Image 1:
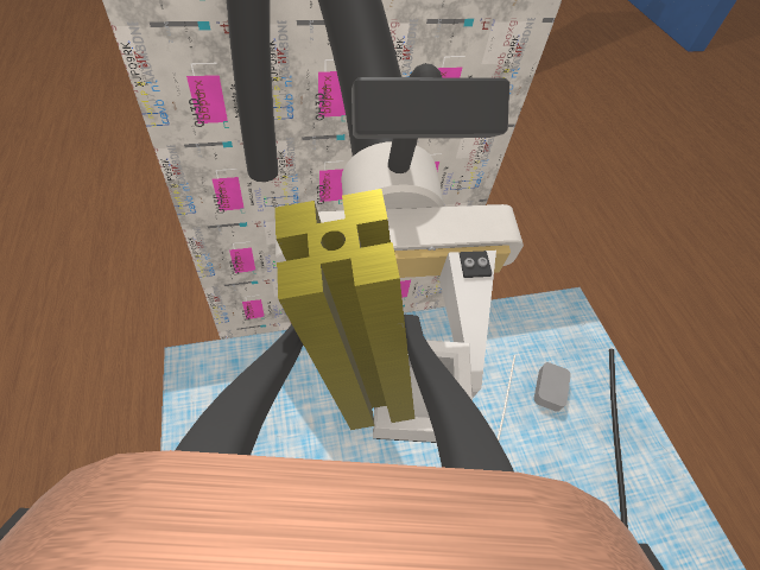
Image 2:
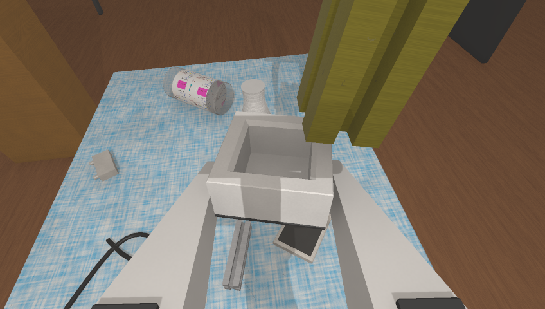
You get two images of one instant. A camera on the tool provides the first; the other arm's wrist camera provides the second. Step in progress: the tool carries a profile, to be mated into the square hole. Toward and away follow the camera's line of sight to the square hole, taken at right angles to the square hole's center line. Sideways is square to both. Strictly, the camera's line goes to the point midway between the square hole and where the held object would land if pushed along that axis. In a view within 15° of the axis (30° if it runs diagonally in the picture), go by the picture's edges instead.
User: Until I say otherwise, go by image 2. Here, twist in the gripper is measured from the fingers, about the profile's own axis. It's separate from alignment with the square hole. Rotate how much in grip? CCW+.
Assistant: -11°
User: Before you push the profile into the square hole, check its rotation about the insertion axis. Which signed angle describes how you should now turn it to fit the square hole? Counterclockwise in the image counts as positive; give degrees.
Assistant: -11°
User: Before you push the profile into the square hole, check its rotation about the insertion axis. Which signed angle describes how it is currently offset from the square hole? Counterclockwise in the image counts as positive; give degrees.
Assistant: +11°
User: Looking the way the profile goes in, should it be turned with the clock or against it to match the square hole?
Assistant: With it
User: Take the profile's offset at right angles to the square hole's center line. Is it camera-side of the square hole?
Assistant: No.
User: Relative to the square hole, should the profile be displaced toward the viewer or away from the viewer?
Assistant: Toward the viewer
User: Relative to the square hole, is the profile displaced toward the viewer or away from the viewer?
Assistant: Away from the viewer
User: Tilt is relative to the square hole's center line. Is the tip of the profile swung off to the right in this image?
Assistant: No.
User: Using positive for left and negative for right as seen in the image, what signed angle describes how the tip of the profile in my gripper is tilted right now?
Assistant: 10°
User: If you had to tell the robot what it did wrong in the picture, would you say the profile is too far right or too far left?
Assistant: I'd say it's too far right.
